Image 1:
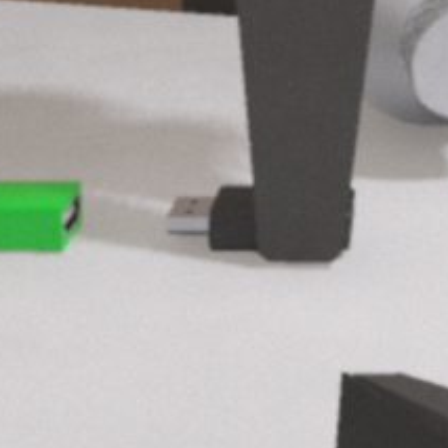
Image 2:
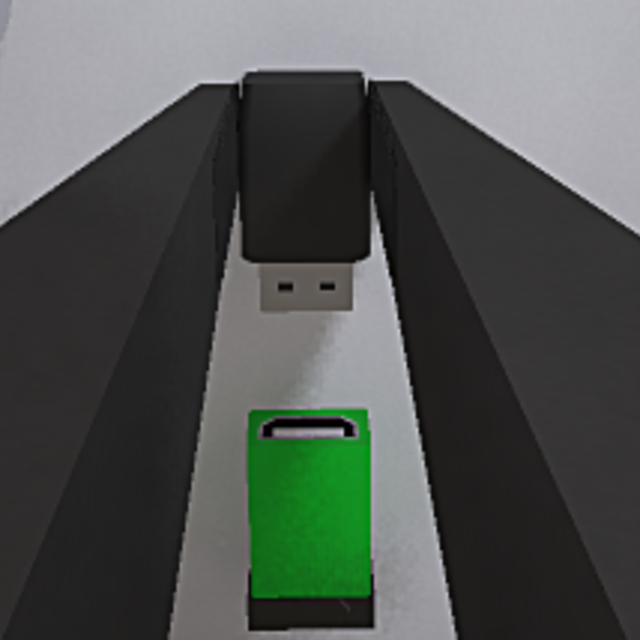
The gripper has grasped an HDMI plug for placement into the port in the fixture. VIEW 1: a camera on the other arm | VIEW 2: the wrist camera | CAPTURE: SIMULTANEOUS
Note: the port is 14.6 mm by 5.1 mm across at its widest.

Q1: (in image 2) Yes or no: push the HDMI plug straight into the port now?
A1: Yes. It's lined up and straight, so guide it straight in.
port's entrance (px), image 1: (71, 215)
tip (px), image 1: (171, 217)
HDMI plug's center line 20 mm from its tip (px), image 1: (269, 218)
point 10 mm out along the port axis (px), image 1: (117, 216)
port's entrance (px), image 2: (308, 427)
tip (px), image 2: (306, 305)
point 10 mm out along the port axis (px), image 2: (307, 371)
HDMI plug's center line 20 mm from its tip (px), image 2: (304, 182)
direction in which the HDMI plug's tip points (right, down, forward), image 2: [0.01, 0.97, 0.26]
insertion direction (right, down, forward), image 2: [0.02, 0.97, 0.25]
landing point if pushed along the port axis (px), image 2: (308, 427)
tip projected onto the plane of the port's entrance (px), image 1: (71, 215)
